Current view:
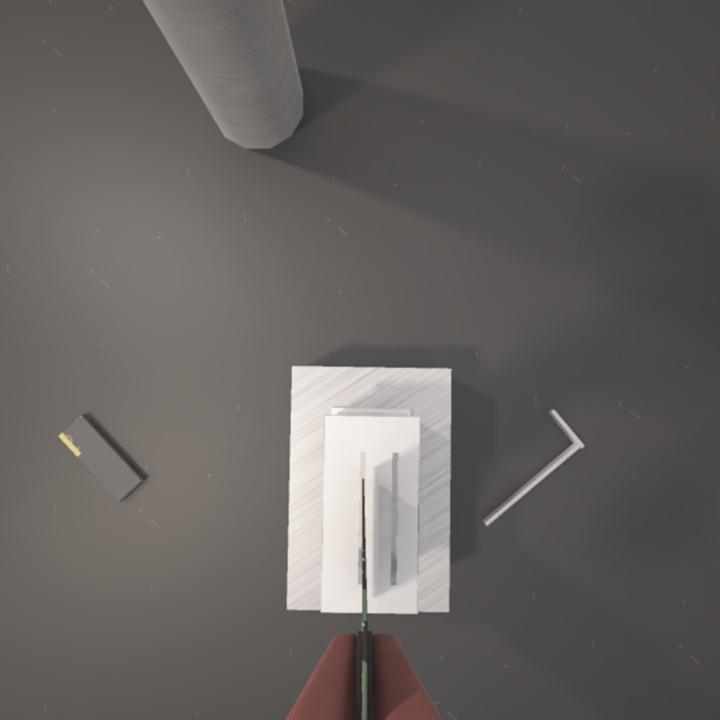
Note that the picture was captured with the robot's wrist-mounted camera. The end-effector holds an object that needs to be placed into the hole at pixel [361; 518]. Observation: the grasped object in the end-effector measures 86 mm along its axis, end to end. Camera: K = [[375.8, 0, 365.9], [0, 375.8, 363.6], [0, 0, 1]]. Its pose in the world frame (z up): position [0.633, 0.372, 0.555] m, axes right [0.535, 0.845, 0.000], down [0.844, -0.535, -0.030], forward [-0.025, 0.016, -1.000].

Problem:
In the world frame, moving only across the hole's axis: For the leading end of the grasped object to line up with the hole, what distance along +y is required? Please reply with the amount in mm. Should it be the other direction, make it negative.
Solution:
4.0
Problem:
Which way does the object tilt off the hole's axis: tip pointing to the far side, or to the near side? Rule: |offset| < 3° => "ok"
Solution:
ok
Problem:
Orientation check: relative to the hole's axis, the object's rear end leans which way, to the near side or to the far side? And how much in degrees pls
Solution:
Far side, 1°
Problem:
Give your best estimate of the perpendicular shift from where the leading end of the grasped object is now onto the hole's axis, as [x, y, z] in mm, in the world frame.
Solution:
[-7.3, 4.0, 0.0]
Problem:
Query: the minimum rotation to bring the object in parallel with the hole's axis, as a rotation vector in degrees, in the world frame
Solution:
[0, -1, 0]
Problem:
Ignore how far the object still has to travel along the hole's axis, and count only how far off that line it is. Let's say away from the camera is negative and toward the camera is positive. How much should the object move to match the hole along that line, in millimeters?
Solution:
+8.3 mm
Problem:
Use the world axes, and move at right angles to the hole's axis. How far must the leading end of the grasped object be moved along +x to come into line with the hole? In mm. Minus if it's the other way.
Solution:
-7.3
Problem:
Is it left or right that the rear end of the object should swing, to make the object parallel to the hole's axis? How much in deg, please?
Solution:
Left, 1°
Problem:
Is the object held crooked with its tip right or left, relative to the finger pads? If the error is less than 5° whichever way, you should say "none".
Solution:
none
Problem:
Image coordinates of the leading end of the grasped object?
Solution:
[363, 545]
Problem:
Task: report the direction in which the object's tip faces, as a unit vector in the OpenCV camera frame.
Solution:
[-0.01, 0.01, 1.00]
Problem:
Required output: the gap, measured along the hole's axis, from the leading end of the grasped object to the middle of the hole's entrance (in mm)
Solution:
6.8 mm
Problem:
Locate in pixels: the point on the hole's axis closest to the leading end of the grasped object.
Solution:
[361, 524]
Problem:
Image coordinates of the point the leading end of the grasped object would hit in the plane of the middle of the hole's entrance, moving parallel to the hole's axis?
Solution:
[363, 537]
